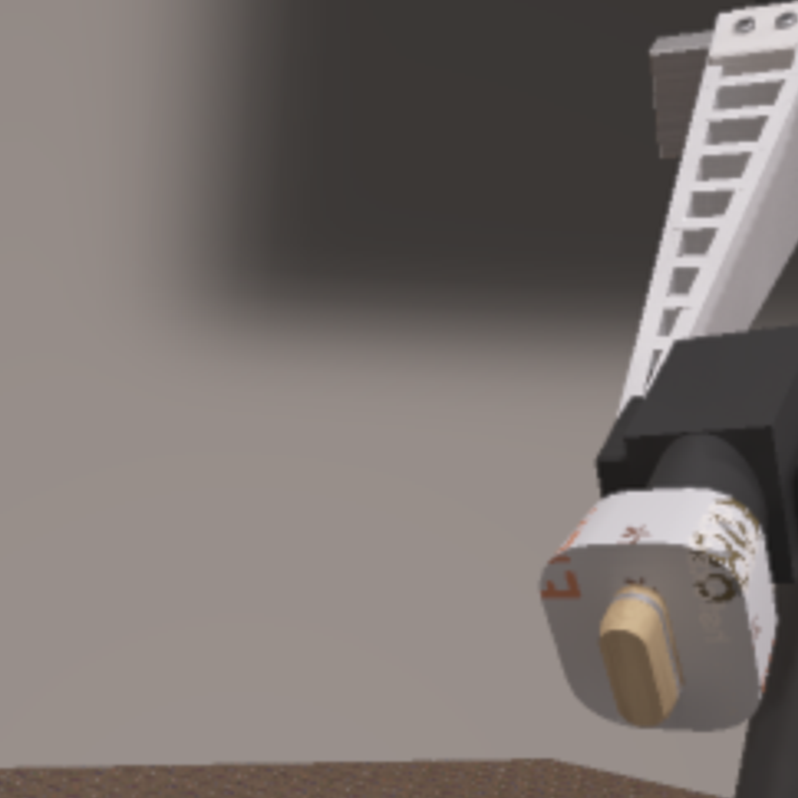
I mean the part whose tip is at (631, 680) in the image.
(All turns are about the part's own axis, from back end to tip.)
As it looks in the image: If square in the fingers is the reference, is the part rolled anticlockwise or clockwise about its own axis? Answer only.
Anticlockwise
